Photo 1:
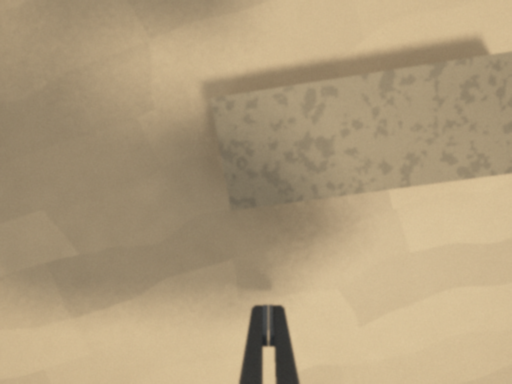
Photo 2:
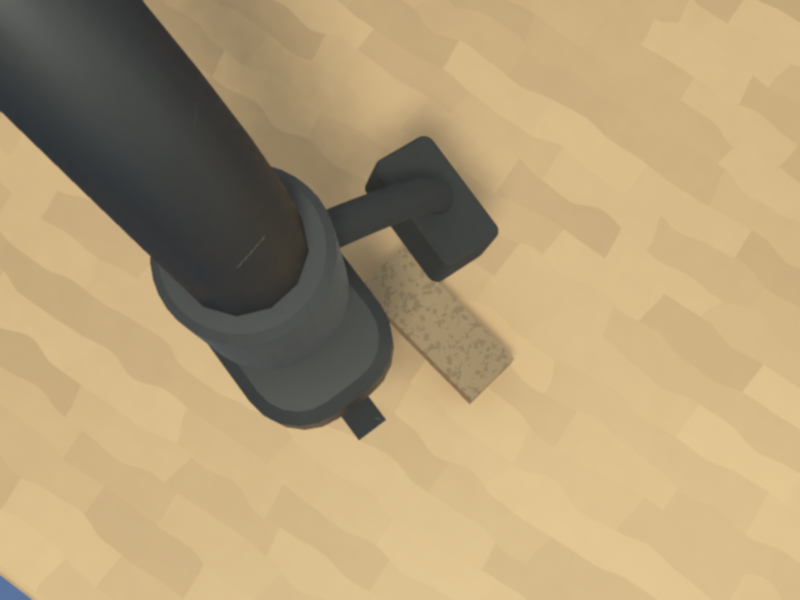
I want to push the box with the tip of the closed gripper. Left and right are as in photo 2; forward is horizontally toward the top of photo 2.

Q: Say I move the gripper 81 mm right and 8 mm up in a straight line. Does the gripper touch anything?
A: Yes.
